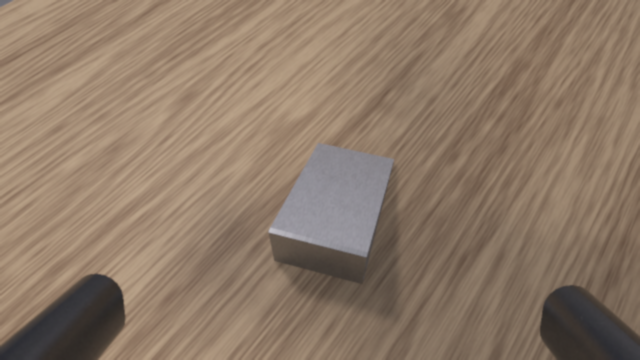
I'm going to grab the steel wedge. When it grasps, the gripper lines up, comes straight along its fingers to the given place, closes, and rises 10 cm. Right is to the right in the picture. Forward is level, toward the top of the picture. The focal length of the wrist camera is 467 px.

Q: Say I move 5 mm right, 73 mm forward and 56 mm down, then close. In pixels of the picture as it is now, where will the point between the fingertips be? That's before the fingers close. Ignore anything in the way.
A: (339, 185)

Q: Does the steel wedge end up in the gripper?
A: No.
